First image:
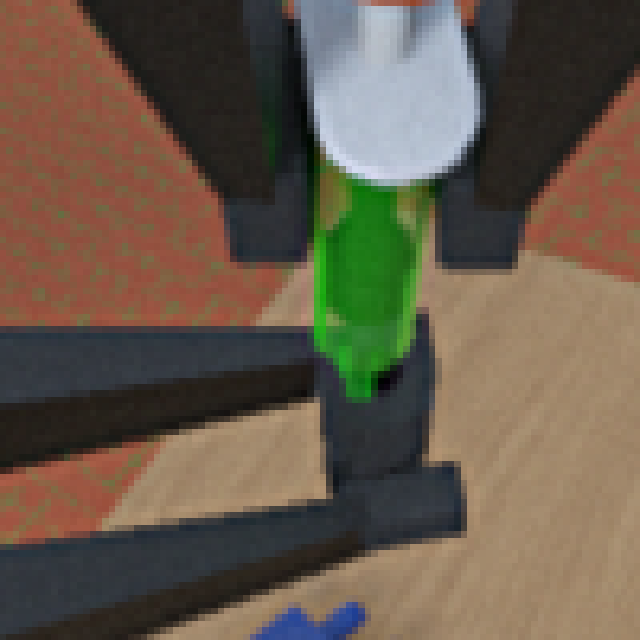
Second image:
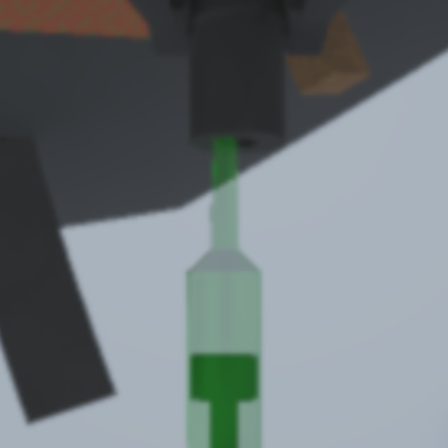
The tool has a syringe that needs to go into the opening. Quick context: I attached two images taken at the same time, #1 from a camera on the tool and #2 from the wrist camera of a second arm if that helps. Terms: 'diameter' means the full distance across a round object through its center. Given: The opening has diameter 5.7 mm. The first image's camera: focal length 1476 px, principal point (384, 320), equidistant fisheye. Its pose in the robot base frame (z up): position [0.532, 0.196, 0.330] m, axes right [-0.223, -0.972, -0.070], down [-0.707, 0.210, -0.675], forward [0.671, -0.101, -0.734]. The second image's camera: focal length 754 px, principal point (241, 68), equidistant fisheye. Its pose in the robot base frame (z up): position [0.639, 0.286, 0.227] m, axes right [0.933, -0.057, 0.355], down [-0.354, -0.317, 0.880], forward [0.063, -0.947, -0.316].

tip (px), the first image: (358, 387)
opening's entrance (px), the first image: (377, 371)
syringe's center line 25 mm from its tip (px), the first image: (364, 301)
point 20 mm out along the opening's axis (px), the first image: (379, 303)
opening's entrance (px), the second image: (237, 143)
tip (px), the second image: (225, 140)
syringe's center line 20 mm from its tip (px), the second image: (224, 284)
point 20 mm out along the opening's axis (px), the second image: (237, 283)
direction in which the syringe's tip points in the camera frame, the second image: [0.00, -0.96, 0.29]
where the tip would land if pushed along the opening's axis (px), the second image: (225, 139)
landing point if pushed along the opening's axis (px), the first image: (358, 388)

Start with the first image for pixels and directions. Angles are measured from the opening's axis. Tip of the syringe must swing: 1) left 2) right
2

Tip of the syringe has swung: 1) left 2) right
1

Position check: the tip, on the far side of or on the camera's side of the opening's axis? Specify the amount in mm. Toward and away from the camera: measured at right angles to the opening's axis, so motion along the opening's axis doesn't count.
2.1 mm to the camera's side

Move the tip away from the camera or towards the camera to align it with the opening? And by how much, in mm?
2.1 mm away
